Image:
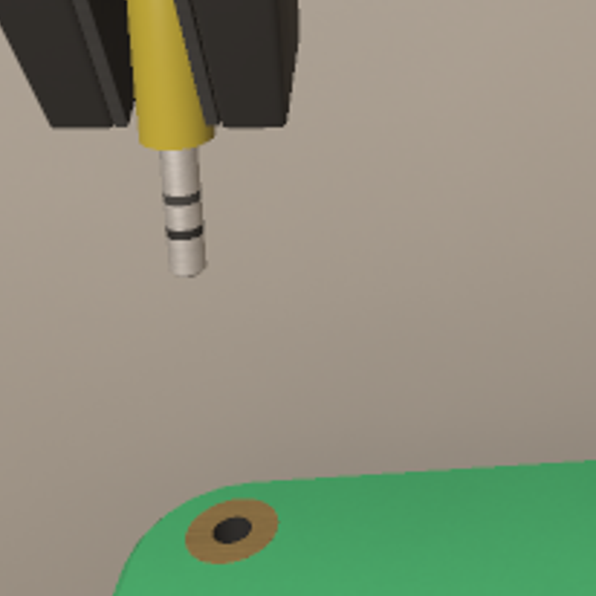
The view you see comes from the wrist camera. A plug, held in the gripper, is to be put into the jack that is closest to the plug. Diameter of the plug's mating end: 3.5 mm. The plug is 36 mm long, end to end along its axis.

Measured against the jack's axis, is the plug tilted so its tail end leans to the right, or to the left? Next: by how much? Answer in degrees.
4° right
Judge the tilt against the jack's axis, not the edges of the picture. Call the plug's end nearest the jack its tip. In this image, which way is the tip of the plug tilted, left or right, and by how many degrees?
Left, 4 degrees
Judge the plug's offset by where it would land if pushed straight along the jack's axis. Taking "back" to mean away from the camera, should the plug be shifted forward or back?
back
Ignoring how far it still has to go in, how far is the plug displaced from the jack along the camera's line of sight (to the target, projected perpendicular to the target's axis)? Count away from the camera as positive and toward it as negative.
-1.1 mm
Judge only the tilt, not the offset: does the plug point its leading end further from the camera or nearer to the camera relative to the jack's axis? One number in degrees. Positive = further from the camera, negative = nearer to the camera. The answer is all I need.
-1
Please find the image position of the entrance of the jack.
(232, 530)
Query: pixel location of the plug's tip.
(188, 272)
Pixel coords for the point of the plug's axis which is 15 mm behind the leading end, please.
(176, 126)
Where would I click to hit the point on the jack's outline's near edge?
(234, 543)
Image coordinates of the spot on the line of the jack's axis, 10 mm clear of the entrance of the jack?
(218, 451)
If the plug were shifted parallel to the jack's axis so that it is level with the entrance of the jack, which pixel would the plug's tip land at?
(232, 537)
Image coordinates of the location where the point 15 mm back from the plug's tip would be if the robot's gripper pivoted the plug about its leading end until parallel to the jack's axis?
(164, 129)
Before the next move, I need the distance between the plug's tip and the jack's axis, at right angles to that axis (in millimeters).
1.1
